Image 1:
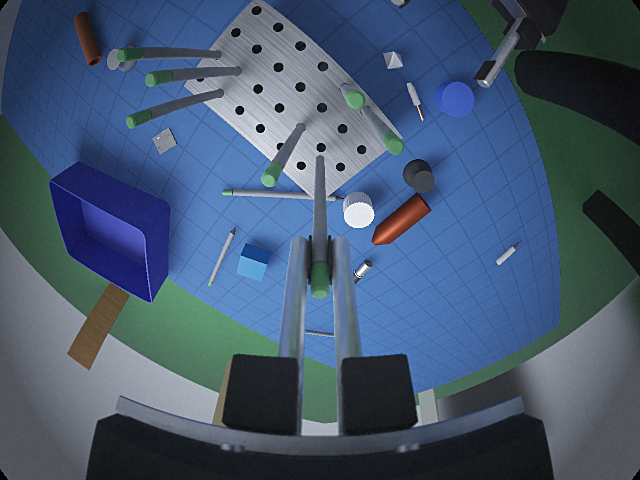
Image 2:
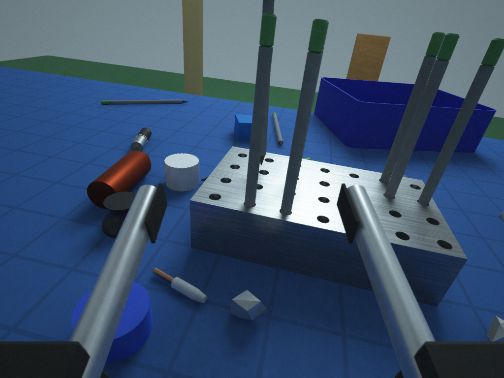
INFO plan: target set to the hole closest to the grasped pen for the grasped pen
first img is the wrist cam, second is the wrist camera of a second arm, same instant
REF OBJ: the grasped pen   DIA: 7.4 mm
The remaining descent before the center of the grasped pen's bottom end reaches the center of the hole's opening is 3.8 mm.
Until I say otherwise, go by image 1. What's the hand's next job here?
Swing the grasped pen's rear end 3° to the left, pivoting on its leading end. Move the grasped pen 5.9 mm toward the viewer. Then guide it straight in.
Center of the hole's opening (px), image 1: [321, 147]
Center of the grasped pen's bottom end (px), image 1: [320, 155]
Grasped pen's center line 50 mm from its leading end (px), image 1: [320, 180]
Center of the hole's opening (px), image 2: [263, 172]
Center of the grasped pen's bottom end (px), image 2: [261, 165]
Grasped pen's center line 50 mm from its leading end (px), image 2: [263, 105]
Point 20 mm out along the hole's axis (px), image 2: [266, 150]
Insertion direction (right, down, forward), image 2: [-0.09, 0.85, 0.51]
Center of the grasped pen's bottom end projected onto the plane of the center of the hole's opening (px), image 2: [260, 169]
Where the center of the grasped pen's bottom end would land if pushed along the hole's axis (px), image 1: [320, 153]
